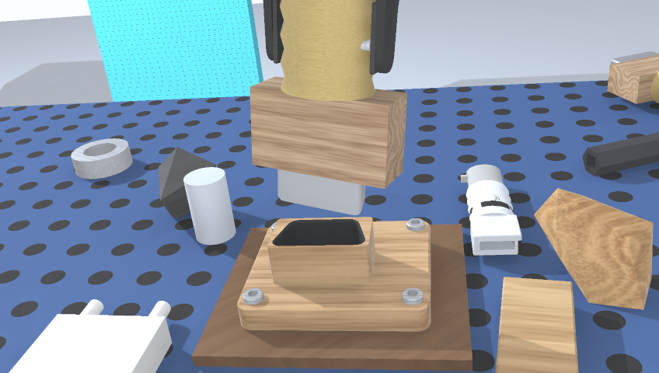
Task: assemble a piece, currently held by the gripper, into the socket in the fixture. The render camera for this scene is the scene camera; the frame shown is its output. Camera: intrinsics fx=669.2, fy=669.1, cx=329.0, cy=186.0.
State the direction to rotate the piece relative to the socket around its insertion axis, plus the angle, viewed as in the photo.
counterclockwise, 17°
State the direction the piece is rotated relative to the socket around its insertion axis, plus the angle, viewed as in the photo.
clockwise, 17°
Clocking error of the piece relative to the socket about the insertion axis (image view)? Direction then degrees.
CW 17 deg
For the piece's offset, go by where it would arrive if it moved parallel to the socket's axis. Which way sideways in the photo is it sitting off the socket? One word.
right
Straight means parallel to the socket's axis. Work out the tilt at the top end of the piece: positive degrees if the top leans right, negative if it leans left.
+7°
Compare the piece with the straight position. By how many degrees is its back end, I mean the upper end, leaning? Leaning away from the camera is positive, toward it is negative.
+4°
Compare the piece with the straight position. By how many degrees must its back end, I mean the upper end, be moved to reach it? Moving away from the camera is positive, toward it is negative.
-4°
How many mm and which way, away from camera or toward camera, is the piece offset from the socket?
6.8 mm toward the camera.
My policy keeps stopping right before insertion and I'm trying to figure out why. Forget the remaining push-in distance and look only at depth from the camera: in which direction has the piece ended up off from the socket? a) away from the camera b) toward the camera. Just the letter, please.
b
